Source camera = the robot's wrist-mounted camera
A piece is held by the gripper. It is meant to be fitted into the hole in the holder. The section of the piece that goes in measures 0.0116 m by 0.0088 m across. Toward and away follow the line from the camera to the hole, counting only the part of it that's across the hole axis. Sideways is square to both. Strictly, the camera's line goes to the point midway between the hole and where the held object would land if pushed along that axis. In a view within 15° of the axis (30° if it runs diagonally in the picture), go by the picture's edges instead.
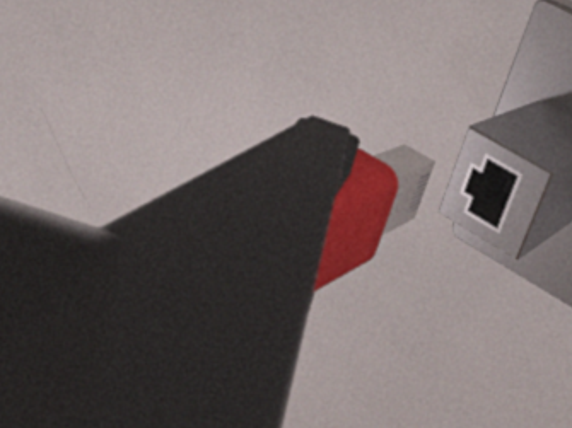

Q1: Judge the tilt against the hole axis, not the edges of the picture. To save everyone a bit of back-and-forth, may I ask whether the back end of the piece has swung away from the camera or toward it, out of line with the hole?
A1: Toward
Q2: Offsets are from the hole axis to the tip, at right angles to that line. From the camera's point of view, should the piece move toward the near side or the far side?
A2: Toward the near side.
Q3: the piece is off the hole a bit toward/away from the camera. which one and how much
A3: away, 1 mm
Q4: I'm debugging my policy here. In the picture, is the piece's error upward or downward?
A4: Upward
